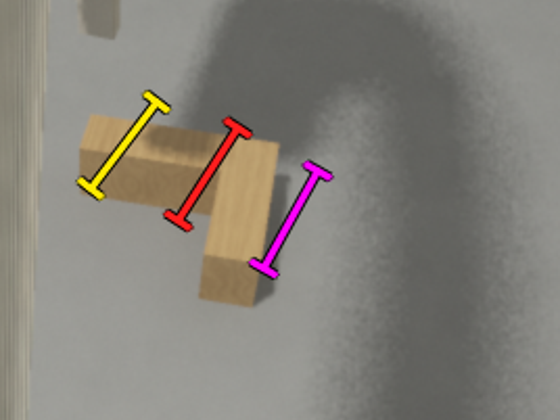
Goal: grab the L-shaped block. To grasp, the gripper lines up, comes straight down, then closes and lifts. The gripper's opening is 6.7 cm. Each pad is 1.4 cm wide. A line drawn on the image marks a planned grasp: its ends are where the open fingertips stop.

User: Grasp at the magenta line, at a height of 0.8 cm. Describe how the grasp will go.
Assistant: A finger hits the L-shaped block on the way in.
